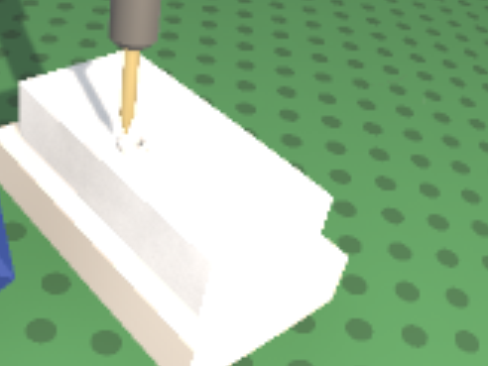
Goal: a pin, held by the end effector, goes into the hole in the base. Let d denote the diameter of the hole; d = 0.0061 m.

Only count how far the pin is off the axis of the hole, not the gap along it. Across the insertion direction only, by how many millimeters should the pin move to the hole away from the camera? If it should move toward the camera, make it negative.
+2 mm

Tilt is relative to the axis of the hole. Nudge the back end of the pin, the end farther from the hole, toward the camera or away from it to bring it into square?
Toward the camera

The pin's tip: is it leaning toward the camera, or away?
toward

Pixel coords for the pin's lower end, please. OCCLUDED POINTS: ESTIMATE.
(125, 134)

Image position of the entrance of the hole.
(133, 141)

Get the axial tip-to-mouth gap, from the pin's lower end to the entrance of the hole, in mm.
4

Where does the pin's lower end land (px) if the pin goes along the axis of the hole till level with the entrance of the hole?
(124, 145)

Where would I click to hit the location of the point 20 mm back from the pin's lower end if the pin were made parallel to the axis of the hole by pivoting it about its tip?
(130, 72)
